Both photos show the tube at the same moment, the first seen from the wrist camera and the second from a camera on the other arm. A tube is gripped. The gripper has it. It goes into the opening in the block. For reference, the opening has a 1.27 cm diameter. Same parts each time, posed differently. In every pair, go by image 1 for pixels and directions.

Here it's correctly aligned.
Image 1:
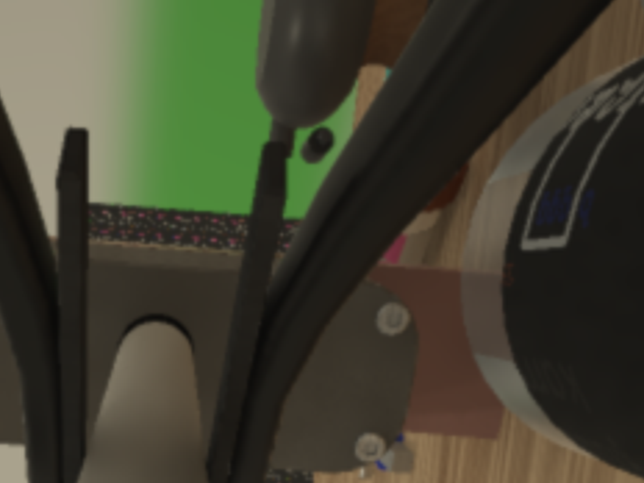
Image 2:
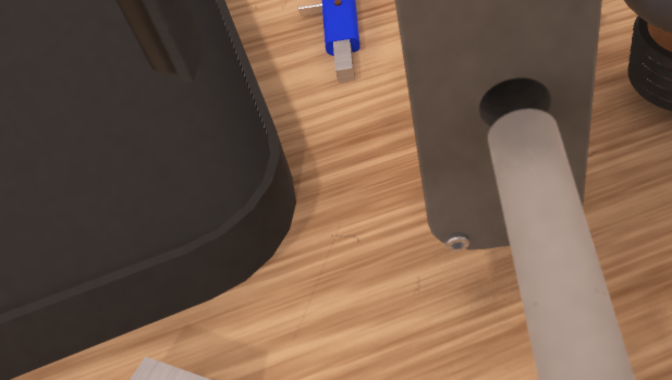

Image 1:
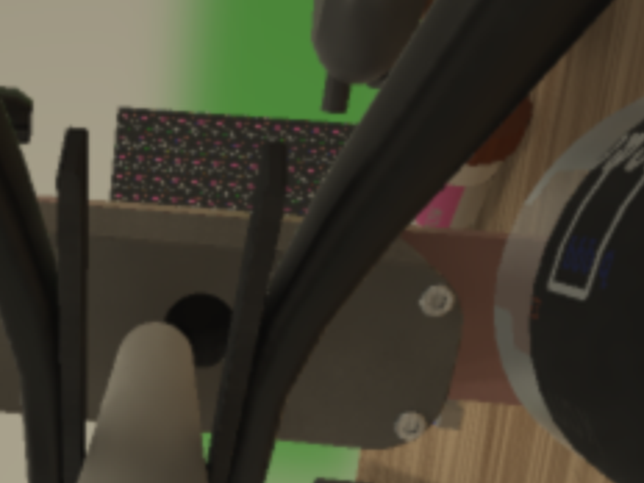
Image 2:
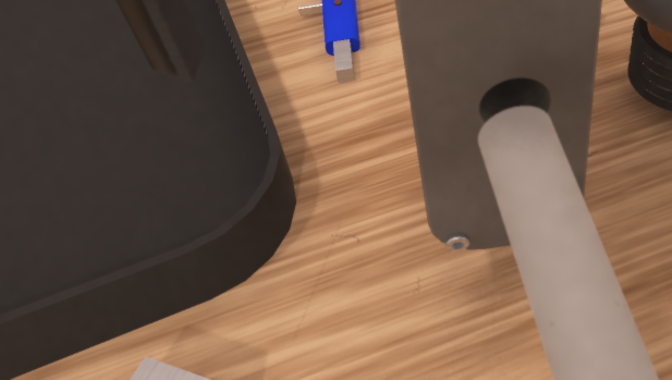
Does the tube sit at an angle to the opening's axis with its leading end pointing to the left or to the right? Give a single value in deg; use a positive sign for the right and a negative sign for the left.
-3
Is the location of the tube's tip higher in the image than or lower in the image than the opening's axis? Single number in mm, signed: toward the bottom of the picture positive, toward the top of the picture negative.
1.9

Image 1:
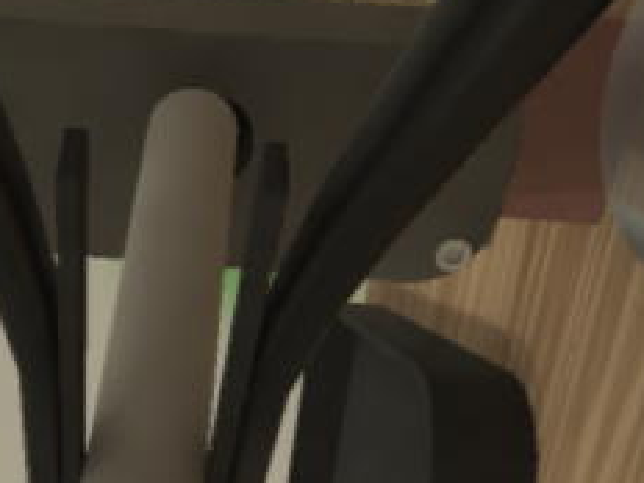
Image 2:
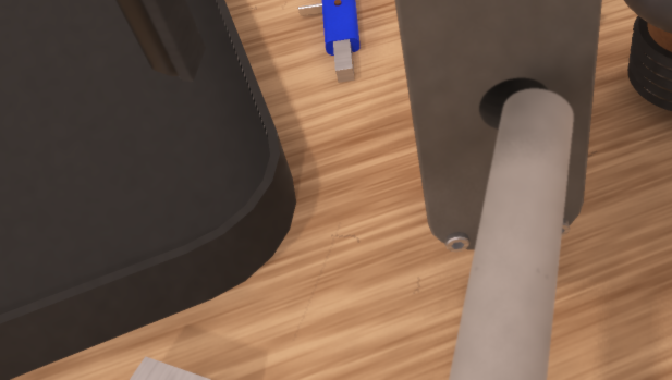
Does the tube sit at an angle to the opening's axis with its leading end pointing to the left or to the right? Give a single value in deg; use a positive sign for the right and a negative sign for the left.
2
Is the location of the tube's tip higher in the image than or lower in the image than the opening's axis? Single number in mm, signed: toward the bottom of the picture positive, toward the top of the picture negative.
-3.0

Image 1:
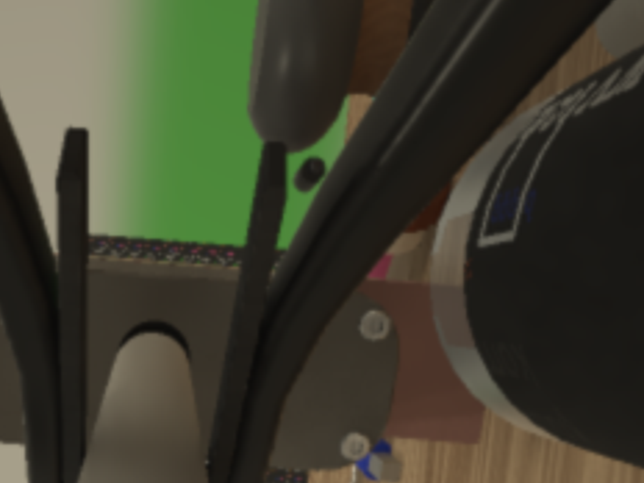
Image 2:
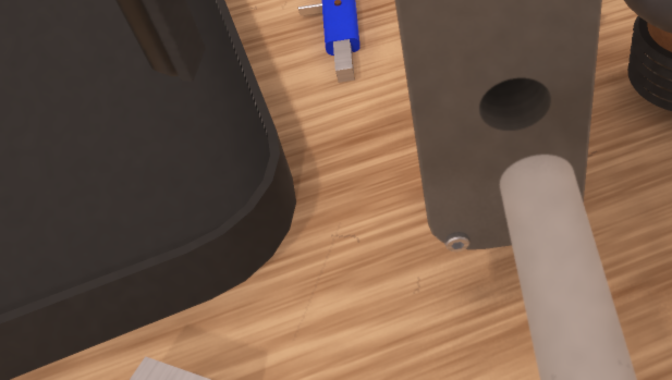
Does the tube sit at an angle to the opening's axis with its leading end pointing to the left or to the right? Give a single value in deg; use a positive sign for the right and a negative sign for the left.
0
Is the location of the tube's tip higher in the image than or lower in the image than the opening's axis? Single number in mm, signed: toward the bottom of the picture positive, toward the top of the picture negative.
-0.3
